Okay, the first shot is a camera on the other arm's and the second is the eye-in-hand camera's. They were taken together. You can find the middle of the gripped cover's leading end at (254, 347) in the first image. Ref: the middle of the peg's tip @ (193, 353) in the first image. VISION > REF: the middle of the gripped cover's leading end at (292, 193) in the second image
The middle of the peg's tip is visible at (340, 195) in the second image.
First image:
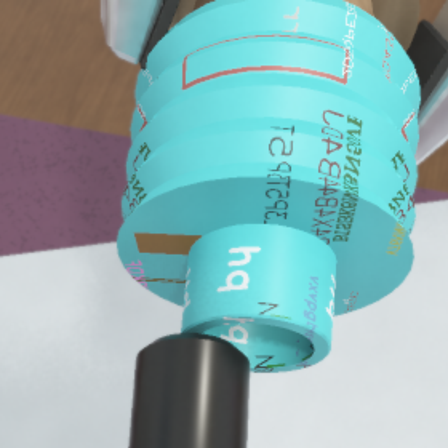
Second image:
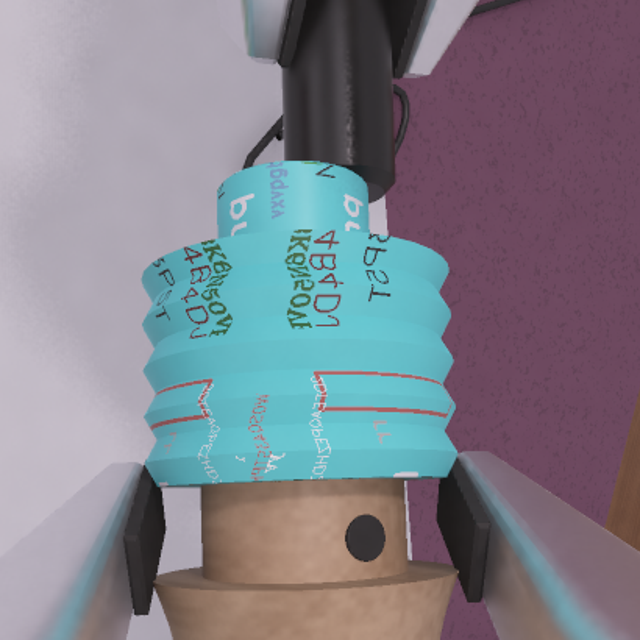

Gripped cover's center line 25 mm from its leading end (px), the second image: (297, 361)

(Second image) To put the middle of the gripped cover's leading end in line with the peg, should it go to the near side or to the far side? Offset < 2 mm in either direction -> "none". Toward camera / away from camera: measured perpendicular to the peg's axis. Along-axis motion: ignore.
Far side
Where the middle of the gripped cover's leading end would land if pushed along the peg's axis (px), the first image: (254, 354)
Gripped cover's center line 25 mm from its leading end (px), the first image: (267, 194)
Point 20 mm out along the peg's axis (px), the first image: (200, 236)

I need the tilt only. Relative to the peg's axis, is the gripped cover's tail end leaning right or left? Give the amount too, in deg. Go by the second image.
0 deg
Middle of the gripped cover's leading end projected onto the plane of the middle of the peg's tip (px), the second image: (291, 186)
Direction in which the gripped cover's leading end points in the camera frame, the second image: [-0.03, -1.00, 0.08]
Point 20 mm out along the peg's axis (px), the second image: (344, 325)

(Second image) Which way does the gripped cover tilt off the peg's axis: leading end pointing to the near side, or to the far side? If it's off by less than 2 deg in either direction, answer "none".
Far side

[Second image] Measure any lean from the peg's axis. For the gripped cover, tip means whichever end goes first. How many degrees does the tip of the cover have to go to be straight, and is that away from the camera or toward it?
5°, toward the camera
